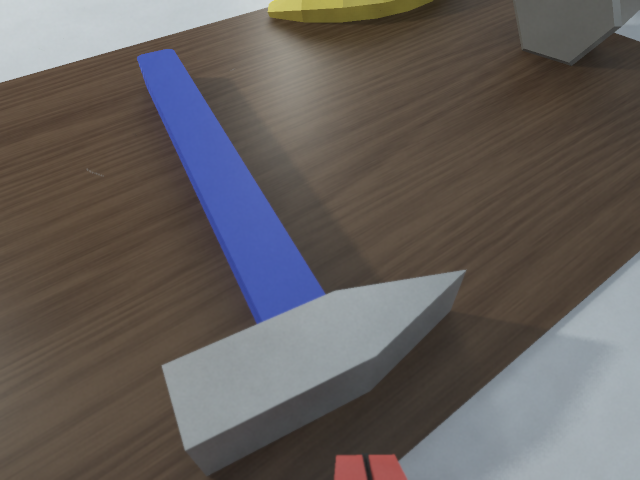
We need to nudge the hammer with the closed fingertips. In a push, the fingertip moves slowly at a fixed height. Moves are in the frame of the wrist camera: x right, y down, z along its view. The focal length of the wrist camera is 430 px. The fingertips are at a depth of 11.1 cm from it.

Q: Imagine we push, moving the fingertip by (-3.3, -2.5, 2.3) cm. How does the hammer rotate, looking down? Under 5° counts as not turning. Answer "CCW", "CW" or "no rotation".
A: CW

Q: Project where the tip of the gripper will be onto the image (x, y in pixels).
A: (251, 351)
